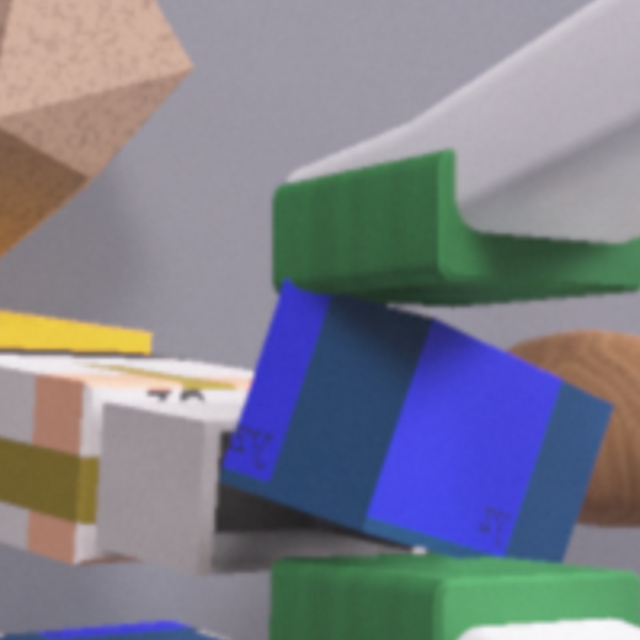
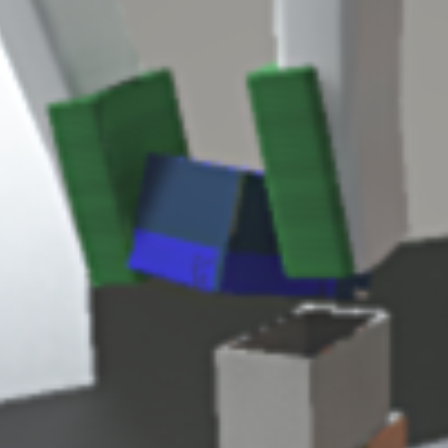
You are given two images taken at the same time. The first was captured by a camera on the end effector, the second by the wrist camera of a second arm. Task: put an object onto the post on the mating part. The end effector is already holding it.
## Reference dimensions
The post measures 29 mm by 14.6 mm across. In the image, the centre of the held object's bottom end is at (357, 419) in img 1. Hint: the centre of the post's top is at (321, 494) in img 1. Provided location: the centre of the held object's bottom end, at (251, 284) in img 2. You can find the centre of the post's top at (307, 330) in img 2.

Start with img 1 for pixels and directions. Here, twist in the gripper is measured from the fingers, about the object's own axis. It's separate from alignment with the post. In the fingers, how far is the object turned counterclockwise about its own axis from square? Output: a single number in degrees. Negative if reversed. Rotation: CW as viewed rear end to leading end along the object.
-12
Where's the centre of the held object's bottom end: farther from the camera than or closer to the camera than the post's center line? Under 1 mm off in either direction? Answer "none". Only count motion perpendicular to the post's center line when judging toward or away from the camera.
Closer
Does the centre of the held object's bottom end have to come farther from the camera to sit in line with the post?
Yes
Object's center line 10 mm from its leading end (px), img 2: (263, 218)
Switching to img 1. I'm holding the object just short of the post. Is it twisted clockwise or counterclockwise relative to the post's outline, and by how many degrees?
Clockwise, 14 degrees.
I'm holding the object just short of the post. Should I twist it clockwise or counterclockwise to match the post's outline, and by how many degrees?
Counterclockwise, 14 degrees.
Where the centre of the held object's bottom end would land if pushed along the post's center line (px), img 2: (252, 328)
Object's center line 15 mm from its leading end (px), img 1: (484, 458)
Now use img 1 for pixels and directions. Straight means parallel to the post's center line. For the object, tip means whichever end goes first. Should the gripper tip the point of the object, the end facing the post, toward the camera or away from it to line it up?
Away from it
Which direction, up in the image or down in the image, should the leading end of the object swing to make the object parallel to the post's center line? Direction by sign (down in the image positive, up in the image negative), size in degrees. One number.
5
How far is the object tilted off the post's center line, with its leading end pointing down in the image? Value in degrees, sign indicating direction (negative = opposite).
-5
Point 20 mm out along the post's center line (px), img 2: (305, 196)
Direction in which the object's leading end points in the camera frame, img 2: [-0.18, 0.98, 0.12]
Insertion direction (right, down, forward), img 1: [-0.70, -0.14, 0.70]
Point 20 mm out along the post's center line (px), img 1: (461, 526)
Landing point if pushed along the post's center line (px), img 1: (312, 411)
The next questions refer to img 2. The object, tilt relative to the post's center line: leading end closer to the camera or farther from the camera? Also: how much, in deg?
Closer, 6°
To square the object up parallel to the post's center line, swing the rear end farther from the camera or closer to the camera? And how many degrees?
Closer, 6°
